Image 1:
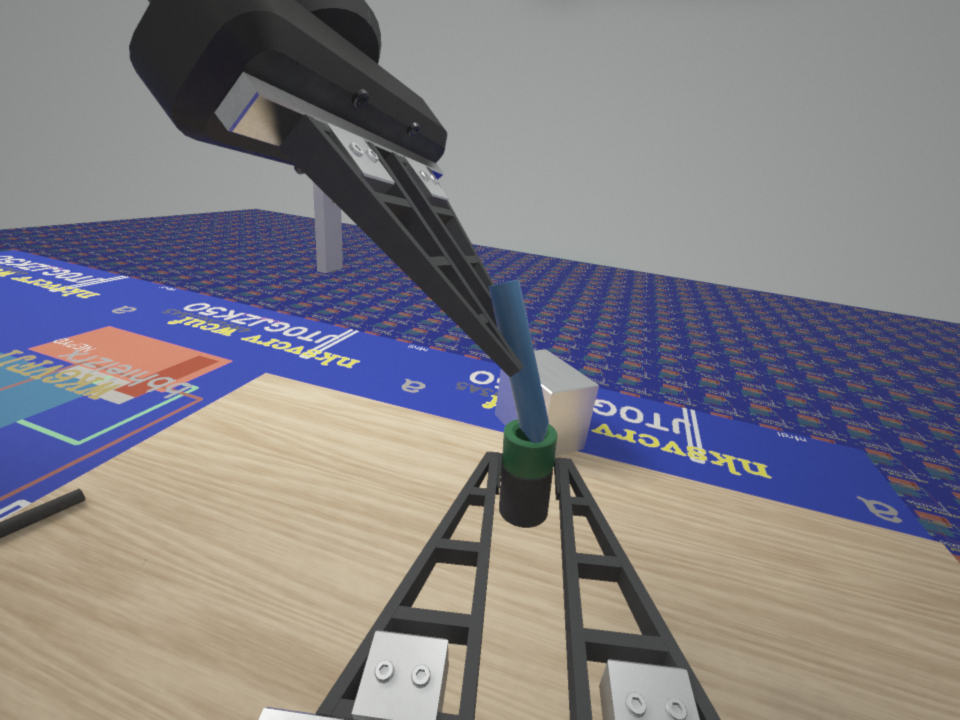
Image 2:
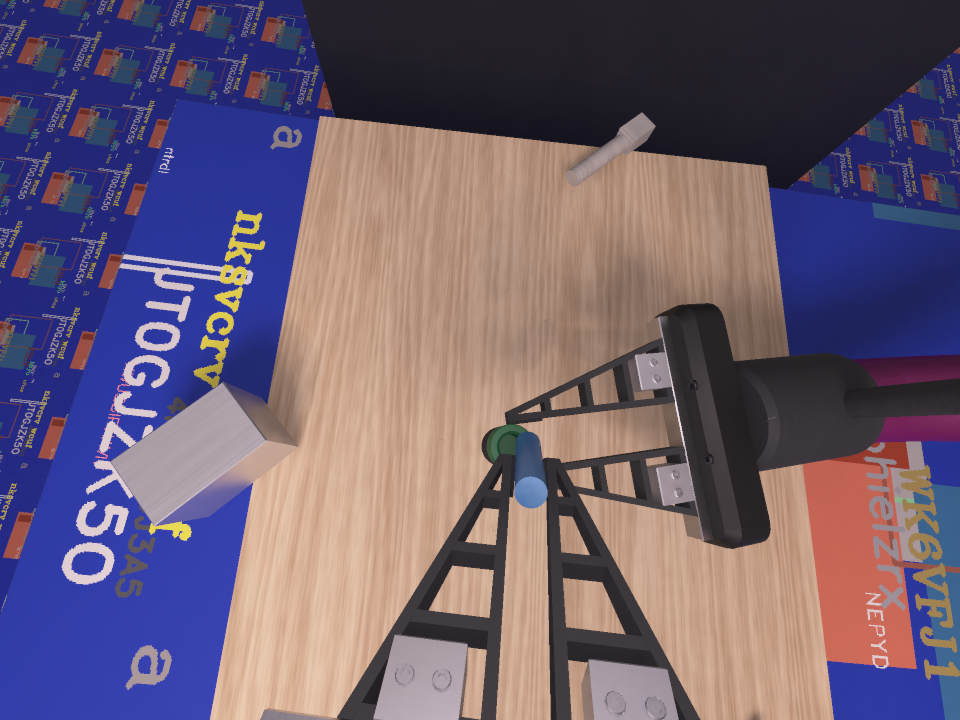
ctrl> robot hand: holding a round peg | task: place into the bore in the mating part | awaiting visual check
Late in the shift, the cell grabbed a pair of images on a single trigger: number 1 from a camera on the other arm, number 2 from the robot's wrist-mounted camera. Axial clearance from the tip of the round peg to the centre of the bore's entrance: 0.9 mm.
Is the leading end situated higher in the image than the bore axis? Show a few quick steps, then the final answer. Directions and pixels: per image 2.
Leading end at [527, 439], bore at [512, 446]
Gap along the axis ≈ 0.9 mm
Pushed straight in, it lands at [527, 439]
Its miss has a component of 7.7 px up in the image
Scale that way ≈ 2.44 px/mm
Offset = 7.7 / 2.44 = 3.2 mm
So: yes
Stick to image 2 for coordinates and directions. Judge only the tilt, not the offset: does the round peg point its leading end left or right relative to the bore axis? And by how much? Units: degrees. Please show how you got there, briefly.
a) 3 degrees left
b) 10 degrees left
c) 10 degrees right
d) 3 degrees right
Leading end at [527, 439]
50 mm back along its center line: [530, 487]
If it were straight, that would be at [560, 437]
The difference has a component of 28.8 px left
At about 3.21 px/mm, that's 28.8 / 3.21 = 9.0 mm
Its rear end leans asin(9.0 / 50) = 10° that way, so its leading end points right
So: c
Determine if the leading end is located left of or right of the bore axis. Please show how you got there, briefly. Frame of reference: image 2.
Leading end at [527, 439], bore at [512, 446]
Gap along the axis ≈ 0.9 mm
Pushed straight in, it lands at [527, 439]
Its miss has a component of 15.1 px right
Scale that way ≈ 2.37 px/mm
Offset = 15.1 / 2.37 = 6.4 mm
So: right
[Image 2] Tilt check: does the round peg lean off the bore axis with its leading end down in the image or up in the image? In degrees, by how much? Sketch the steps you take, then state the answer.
Leading end at [527, 439]
50 mm back along its center line: [530, 487]
If it were straight, that would be at [560, 437]
The difference has a component of 50.7 px down in the image
At about 3.35 px/mm, that's 50.7 / 3.35 = 15.1 mm
Its rear end leans asin(15.1 / 50) = 18° that way, so its leading end points up in the image
So: up, 18 degrees
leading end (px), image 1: [537, 440]
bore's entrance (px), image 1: [530, 431]
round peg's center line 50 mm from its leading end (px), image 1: [506, 293]
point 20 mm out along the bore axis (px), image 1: [535, 380]
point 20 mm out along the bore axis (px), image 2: [521, 447]
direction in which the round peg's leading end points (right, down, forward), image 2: [0.09, -0.12, 0.99]
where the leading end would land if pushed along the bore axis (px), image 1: [537, 442]
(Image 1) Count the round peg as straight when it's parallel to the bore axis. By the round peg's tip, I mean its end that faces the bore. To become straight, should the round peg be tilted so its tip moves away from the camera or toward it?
It should be tilted so its tip moves away from the camera.
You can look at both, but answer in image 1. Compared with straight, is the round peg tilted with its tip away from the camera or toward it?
It's tilted with its tip toward the camera.
